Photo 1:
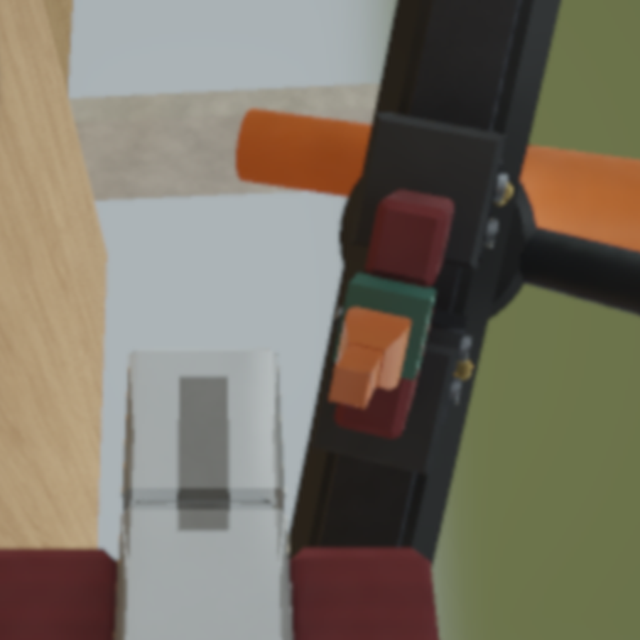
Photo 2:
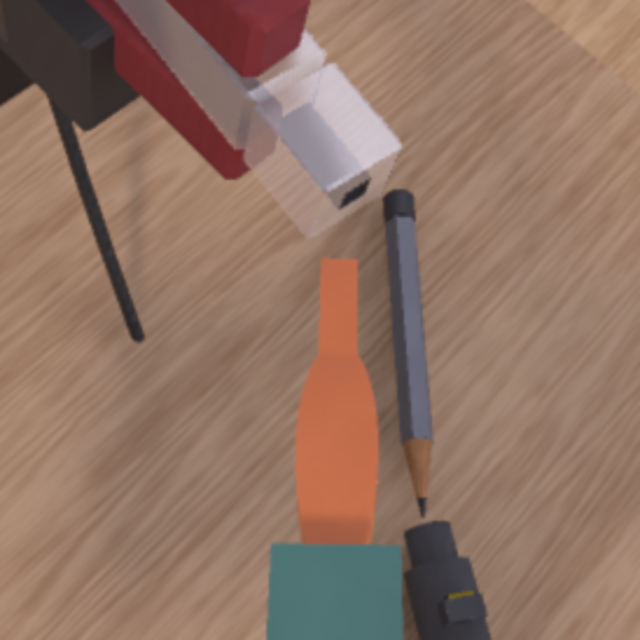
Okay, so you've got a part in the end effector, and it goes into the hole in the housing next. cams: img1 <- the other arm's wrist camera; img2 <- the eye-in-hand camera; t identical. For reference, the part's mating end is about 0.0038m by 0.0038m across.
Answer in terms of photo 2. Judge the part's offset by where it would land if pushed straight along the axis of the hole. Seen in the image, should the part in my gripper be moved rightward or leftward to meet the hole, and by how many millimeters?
Rightward, 6.8 mm

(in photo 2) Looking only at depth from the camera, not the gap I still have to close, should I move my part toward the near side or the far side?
Toward the far side.

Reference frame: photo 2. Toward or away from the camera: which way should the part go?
Away from the camera

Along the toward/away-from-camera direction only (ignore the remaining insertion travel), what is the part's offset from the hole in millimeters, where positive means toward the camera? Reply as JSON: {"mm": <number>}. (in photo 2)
{"mm": 20.3}

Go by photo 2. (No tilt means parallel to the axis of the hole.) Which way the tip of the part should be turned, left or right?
It should be turned to the left.

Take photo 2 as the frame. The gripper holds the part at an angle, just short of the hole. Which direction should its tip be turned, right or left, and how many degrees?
Left, 28 degrees

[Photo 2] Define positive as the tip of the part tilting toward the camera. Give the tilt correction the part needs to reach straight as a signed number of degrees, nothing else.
34

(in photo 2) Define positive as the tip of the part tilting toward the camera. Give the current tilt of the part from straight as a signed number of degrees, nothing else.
-34

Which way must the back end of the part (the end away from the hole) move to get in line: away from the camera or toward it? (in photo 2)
Away from the camera
